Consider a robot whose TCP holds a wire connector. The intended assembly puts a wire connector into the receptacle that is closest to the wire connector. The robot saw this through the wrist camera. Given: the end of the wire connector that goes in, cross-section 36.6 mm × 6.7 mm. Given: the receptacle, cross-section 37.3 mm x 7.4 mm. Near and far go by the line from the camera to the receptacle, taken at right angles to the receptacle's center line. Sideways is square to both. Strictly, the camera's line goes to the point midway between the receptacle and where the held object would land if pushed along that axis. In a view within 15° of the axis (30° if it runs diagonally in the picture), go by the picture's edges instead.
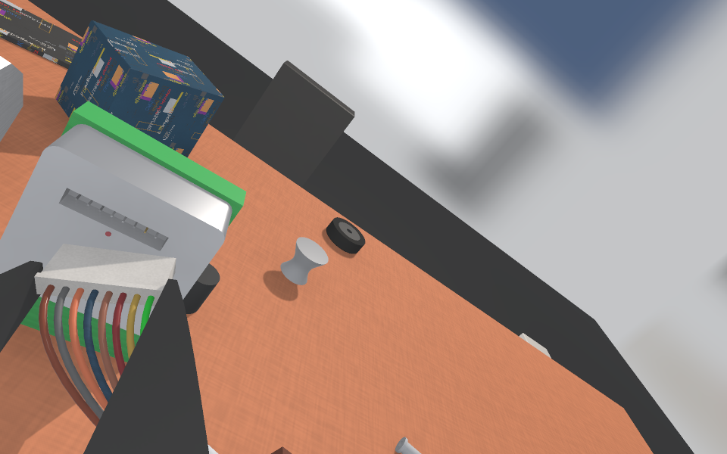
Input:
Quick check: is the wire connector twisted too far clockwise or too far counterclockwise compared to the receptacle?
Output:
counterclockwise

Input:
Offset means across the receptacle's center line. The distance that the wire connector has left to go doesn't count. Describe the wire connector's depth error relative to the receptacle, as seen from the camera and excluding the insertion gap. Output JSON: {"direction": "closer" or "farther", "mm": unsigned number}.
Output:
{"direction": "farther", "mm": 4.5}

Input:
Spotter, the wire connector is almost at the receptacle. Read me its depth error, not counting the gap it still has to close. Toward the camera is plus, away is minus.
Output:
-4.5 mm

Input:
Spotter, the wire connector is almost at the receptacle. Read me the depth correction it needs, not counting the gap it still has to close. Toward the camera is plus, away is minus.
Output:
+4.5 mm

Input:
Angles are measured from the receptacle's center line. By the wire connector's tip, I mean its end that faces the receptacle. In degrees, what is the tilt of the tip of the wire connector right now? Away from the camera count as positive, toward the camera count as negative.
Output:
-2°

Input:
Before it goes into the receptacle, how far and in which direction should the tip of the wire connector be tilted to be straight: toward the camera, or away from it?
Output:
2° away from the camera

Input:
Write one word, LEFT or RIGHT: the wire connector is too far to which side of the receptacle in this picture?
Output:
RIGHT
